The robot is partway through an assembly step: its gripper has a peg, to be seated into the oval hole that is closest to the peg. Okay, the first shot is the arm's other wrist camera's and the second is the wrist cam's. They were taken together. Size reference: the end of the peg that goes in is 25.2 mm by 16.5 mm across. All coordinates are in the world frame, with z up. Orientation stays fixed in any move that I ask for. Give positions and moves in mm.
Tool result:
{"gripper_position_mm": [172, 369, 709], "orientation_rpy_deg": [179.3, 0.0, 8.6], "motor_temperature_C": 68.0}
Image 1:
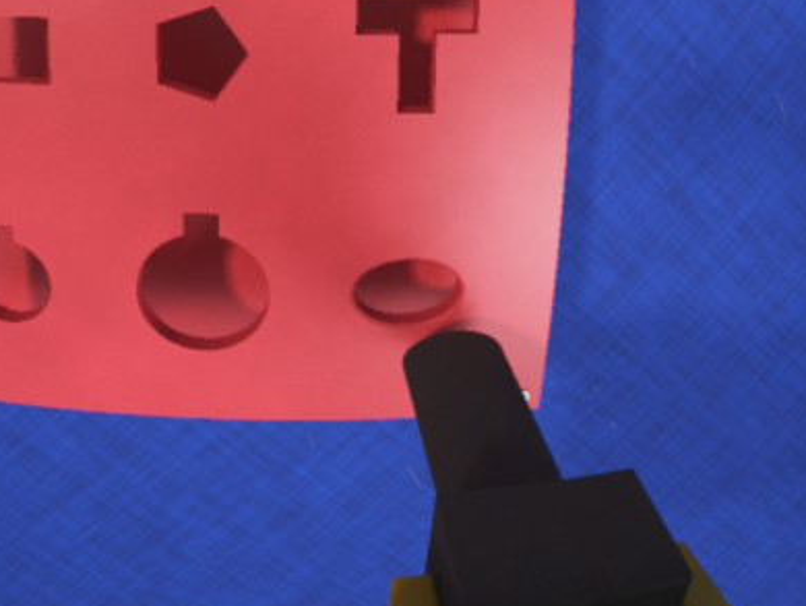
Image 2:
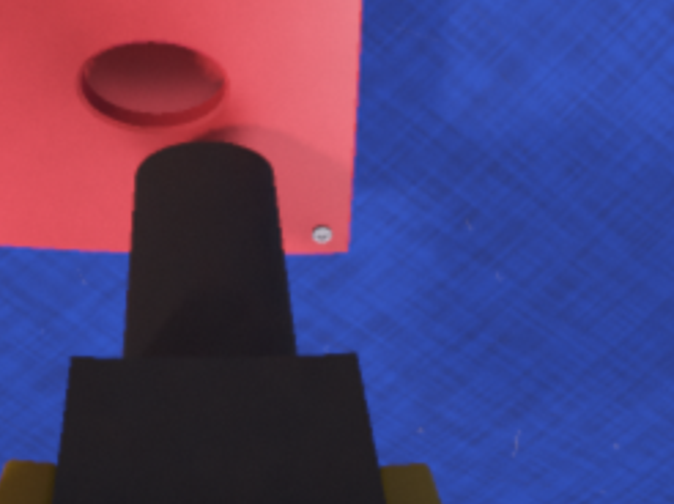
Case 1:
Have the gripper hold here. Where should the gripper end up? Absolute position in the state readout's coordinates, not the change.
[172, 369, 709]

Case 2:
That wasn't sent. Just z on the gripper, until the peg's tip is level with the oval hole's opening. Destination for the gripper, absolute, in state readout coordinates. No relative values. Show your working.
Now at [172, 369, 709]
Move by [0, 0, -12]
x: 172 + 0 = 172
y: 369 + 0 = 369
z: 709 - 12 = 697
=> [172, 369, 697]
